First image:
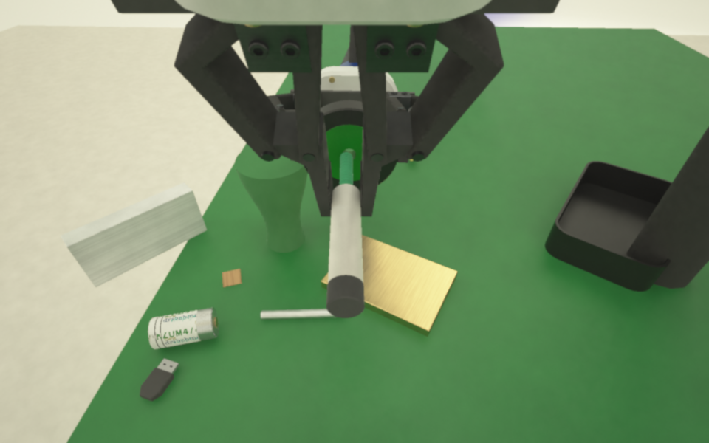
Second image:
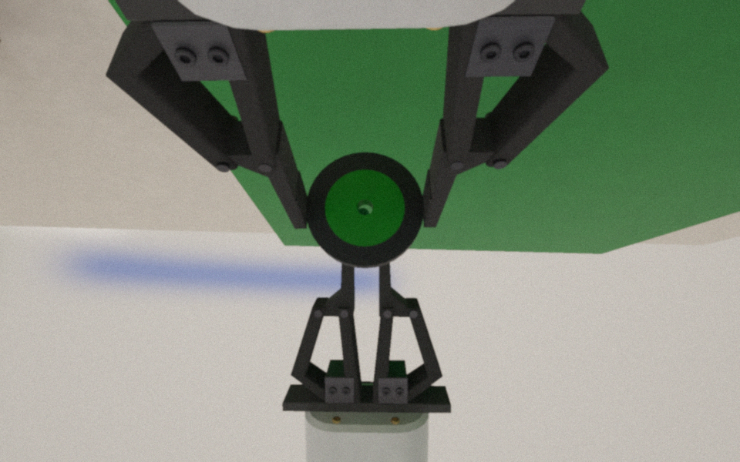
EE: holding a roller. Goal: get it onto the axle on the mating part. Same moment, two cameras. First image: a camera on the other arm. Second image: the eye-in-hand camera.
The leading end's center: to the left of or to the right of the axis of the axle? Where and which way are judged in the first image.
right
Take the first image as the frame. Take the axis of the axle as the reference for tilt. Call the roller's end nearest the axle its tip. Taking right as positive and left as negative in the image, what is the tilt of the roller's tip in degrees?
-2°
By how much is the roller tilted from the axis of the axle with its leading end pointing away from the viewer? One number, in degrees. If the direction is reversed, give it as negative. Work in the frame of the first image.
-1
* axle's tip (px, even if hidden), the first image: [346, 156]
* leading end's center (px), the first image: [349, 154]
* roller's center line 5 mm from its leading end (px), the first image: [349, 149]
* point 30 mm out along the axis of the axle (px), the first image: [346, 128]
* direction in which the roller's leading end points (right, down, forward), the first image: [-0.01, 0.68, -0.73]
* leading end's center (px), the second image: [365, 212]
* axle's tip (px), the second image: [362, 213]
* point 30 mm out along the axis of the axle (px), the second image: [358, 196]
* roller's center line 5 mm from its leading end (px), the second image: [365, 209]
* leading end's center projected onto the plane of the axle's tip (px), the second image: [365, 213]
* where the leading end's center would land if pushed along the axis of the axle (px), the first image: [349, 156]
